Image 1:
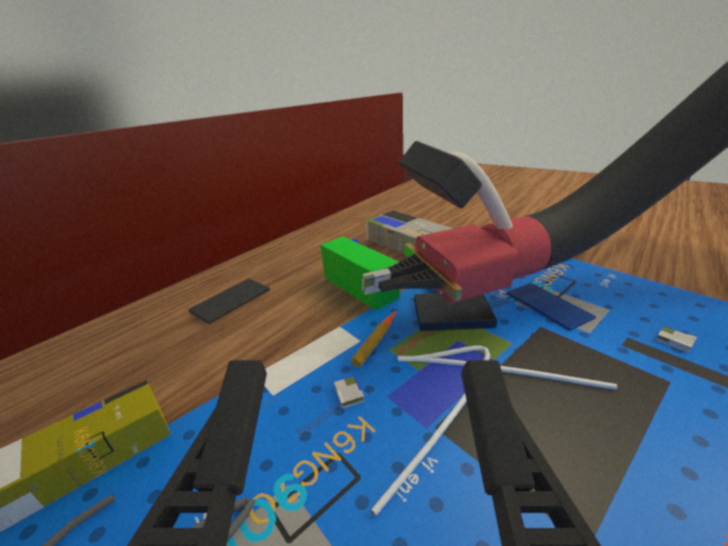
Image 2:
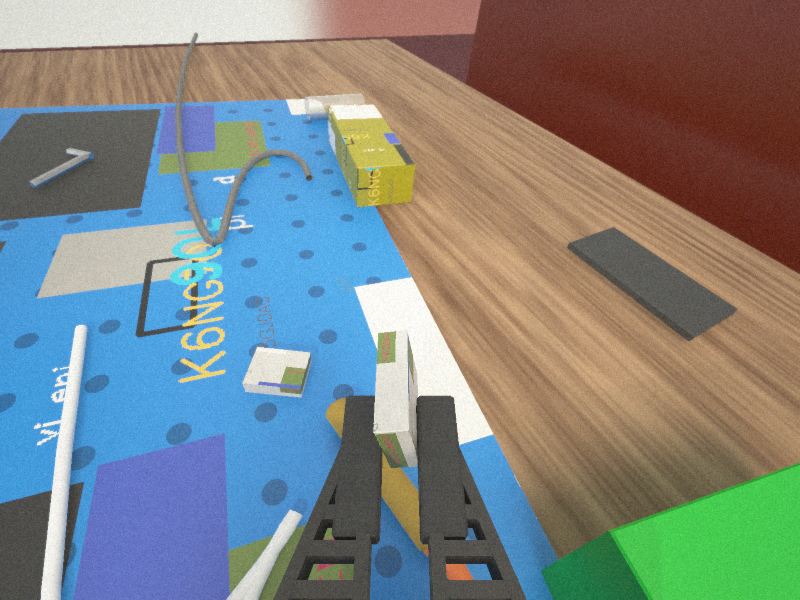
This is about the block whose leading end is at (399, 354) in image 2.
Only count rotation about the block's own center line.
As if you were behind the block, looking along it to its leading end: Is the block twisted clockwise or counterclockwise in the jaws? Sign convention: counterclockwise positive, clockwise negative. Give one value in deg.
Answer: 9
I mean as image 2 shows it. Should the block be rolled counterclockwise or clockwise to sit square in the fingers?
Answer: clockwise
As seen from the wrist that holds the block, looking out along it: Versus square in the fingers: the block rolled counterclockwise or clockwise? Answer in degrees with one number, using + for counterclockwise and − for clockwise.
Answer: 9
